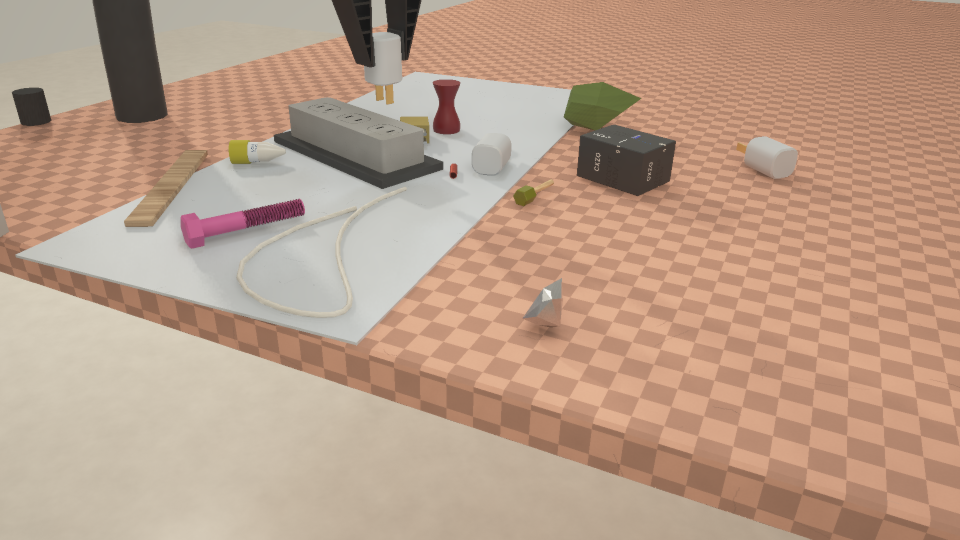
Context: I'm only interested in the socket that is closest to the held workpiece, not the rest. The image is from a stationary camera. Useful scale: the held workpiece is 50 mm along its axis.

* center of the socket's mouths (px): (385, 129)
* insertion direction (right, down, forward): [-0.02, 0.88, 0.47]
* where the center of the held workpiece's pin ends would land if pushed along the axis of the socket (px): (386, 129)

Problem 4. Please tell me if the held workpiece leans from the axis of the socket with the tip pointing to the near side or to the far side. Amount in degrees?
1° to the far side
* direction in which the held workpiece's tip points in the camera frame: [-0.01, 0.87, 0.50]
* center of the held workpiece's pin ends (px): (384, 102)

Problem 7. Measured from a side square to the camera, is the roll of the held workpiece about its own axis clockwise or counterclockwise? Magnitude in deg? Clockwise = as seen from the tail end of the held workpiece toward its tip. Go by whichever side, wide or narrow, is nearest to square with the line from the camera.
36° counterclockwise

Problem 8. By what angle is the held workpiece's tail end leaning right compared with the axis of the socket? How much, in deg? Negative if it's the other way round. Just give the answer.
-1
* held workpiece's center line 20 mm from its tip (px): (383, 76)

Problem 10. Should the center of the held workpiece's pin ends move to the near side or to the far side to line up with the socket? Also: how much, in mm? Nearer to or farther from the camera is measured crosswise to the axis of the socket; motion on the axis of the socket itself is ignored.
Unclear from this view: probably between 3.0 mm to the near side and 9.0 mm to the far side. A closer look or another angle would help.
